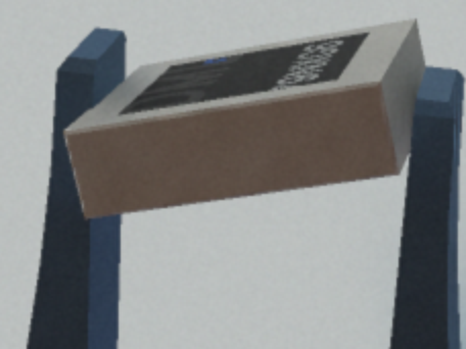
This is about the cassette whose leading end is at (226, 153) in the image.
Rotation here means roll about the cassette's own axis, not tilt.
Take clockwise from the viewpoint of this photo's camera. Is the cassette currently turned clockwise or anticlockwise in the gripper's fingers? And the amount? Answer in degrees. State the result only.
anticlockwise, 17°
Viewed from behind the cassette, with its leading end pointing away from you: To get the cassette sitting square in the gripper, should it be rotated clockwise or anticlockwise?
anticlockwise
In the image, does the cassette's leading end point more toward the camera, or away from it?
toward
